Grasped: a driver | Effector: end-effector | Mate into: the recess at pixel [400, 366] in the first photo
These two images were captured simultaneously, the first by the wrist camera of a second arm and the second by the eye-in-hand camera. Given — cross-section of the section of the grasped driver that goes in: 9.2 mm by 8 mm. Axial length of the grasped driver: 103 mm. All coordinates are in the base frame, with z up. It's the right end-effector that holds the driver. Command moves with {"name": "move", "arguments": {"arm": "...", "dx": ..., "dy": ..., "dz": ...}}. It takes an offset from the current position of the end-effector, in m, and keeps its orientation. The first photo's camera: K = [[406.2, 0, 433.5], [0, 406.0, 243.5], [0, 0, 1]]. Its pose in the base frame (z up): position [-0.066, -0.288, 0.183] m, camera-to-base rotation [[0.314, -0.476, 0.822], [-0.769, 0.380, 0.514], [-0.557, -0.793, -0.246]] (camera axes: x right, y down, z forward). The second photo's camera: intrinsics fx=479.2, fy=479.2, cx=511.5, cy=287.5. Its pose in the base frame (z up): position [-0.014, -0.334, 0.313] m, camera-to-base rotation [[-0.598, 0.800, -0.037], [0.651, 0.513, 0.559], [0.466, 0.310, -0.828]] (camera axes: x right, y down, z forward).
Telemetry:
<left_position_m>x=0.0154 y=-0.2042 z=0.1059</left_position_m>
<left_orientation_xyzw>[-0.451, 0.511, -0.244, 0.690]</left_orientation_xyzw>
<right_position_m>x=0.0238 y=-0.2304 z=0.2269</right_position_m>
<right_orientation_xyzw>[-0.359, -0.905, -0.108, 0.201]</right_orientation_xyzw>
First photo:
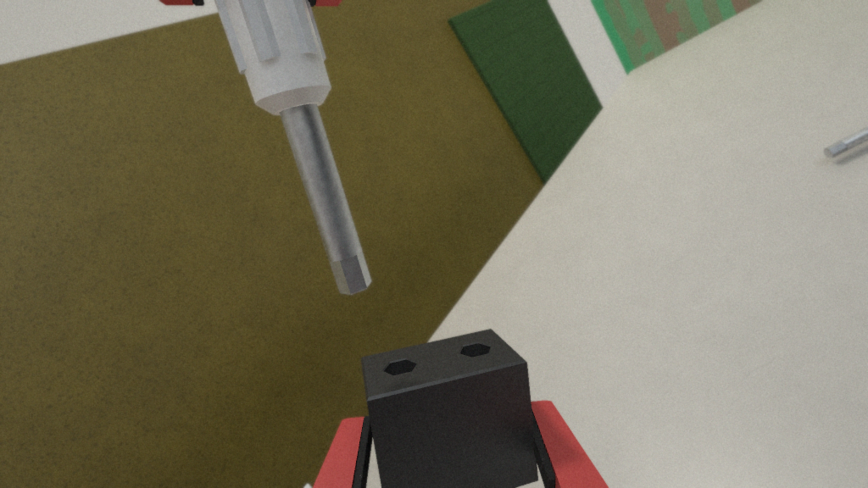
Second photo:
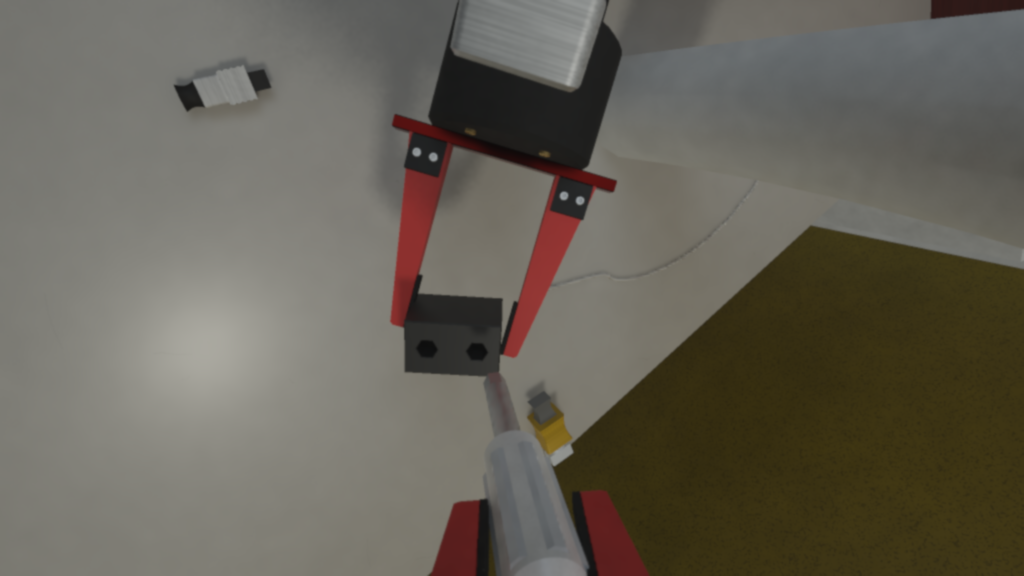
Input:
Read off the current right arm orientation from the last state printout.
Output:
[-0.359, -0.905, -0.108, 0.201]
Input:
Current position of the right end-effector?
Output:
x=0.0238 y=-0.2304 z=0.2269
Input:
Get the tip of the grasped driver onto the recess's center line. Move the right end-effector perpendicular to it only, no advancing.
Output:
{"name": "move", "arguments": {"arm": "right", "dx": 0.0045, "dy": -0.0062, "dz": -0.0039}}
